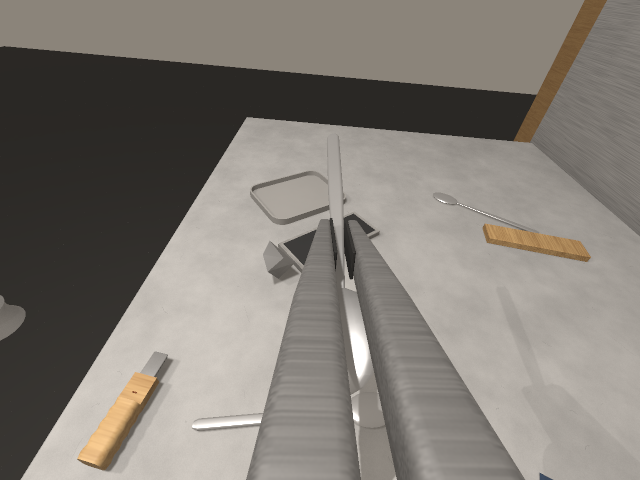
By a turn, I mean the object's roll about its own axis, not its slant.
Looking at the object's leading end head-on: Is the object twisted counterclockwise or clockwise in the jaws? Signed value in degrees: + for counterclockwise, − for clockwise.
-17

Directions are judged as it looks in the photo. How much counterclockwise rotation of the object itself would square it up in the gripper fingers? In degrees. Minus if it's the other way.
-17

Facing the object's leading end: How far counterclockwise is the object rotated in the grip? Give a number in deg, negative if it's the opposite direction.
-17
